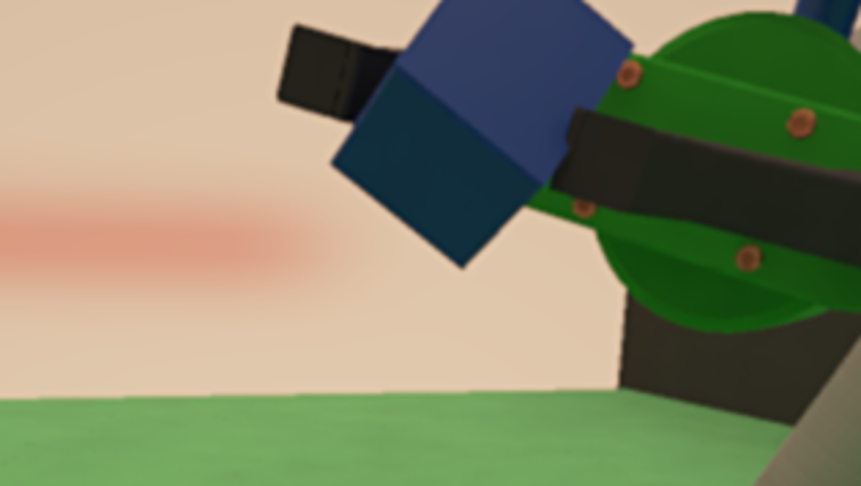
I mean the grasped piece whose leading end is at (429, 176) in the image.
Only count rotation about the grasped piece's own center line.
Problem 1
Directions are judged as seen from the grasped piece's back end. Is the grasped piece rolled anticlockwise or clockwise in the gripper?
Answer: Anticlockwise
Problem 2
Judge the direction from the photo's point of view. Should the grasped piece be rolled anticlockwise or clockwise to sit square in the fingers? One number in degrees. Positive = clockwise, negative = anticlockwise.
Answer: -32
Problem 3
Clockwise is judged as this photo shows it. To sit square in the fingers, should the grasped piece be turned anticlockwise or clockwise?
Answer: Anticlockwise
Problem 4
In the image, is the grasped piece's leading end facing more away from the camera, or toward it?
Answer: Toward
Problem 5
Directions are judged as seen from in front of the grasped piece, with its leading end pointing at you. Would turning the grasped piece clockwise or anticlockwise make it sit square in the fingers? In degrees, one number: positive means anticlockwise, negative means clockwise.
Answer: +32
